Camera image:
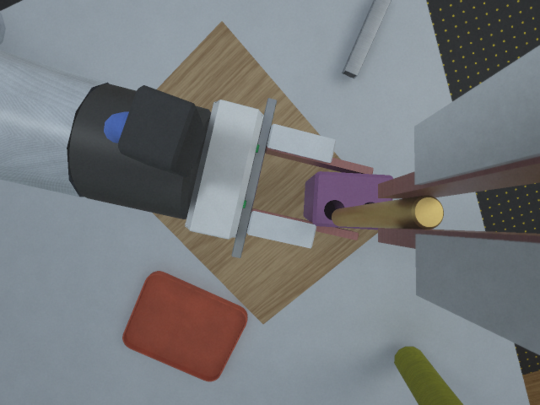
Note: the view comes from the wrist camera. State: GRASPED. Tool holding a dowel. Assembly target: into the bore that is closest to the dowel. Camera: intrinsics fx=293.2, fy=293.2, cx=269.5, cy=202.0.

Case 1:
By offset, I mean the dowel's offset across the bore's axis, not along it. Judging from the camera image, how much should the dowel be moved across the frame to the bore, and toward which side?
1.3 mm toward the left
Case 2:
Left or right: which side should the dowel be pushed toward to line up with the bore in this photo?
left
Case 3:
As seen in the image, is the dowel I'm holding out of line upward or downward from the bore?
downward
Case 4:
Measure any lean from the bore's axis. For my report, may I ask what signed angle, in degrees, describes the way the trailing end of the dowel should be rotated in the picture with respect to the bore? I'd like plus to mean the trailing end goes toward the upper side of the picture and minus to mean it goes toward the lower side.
-4°
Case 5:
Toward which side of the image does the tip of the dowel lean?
Left
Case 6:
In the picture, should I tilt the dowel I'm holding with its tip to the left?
No
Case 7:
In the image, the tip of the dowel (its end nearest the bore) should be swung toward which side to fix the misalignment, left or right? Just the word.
right
